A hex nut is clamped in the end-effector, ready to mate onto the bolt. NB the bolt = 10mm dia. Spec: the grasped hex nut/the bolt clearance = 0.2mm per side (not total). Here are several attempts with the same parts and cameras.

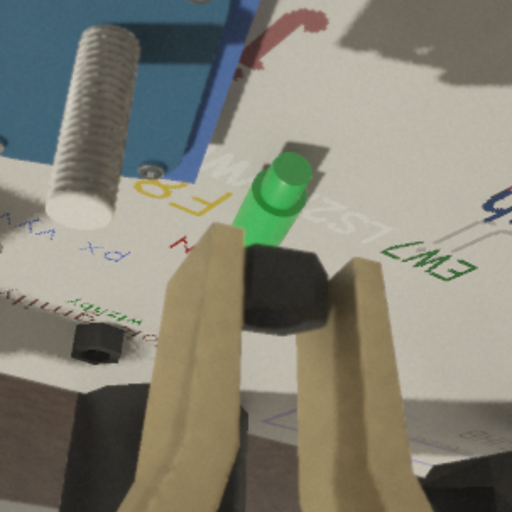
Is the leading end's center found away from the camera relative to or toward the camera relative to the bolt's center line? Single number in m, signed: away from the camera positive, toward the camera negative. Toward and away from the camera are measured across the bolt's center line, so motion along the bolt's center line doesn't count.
+0.0084
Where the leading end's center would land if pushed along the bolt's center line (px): [272, 258]
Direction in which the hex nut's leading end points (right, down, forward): [0.07, -0.88, 0.47]

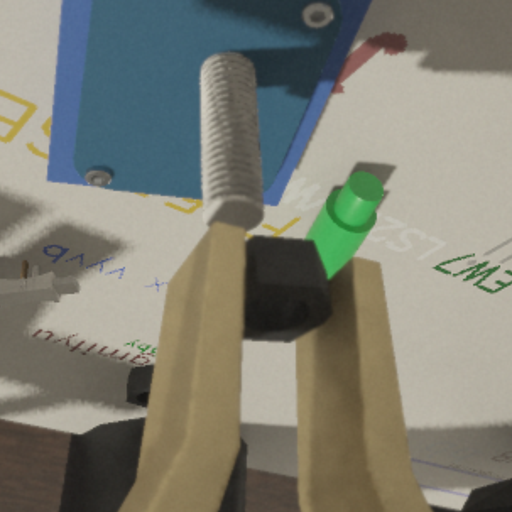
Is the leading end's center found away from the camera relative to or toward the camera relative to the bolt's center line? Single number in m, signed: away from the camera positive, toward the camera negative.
+0.0035
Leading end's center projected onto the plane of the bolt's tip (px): [267, 228]
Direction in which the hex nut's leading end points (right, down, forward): [-0.09, -0.75, 0.65]

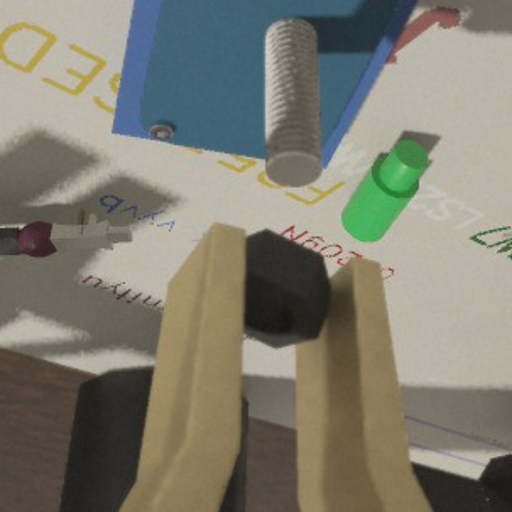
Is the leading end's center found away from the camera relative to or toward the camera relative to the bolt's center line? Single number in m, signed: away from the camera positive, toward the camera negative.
+0.0001
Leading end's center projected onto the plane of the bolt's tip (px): [279, 172]
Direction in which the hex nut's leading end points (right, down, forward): [0.33, -0.67, 0.67]

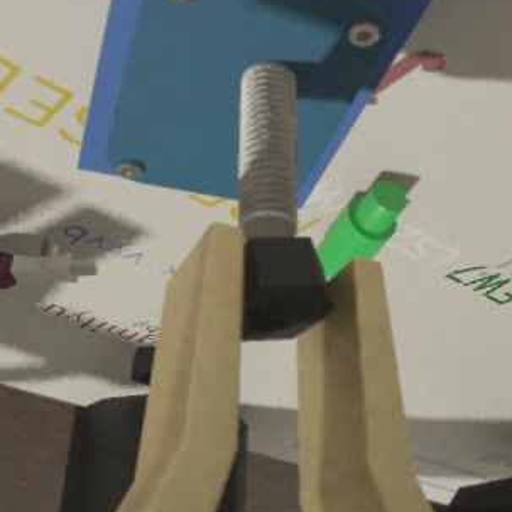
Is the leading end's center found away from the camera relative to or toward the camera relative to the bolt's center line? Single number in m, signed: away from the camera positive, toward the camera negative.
-0.0001
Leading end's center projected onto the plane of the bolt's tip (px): [267, 231]
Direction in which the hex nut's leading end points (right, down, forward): [-0.19, -0.76, 0.62]

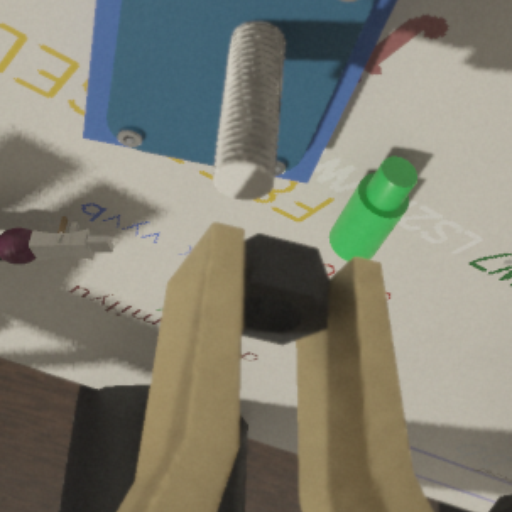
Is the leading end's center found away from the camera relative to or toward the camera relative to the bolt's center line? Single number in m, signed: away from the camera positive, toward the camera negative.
+0.0058
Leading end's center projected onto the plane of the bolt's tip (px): [278, 207]
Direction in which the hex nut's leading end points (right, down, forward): [0.11, -0.76, 0.64]

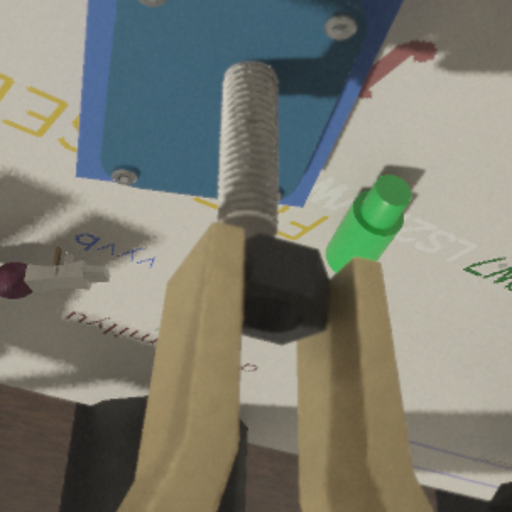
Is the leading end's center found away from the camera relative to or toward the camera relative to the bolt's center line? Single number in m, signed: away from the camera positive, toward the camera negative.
+0.0013
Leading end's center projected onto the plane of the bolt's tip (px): [274, 235]
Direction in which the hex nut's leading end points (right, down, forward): [0.14, -0.76, 0.64]

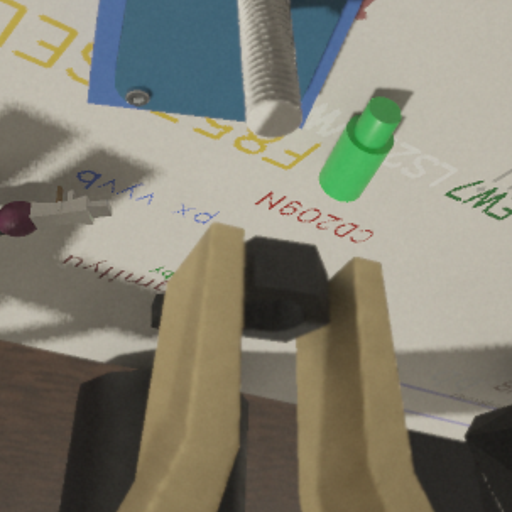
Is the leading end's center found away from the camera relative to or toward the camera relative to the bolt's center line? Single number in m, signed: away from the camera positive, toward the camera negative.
+0.0028
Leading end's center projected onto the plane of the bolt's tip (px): [261, 132]
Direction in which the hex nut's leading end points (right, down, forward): [0.01, -0.79, 0.62]

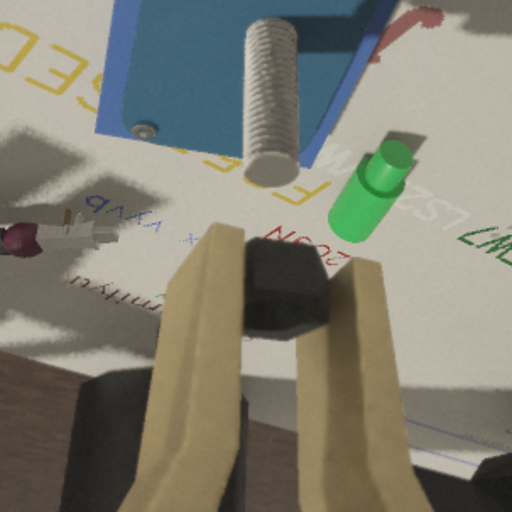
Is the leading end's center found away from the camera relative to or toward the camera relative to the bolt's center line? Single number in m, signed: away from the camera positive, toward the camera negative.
0.0000
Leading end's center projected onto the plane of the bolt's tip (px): [271, 172]
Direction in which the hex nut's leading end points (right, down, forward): [0.00, -0.80, 0.60]
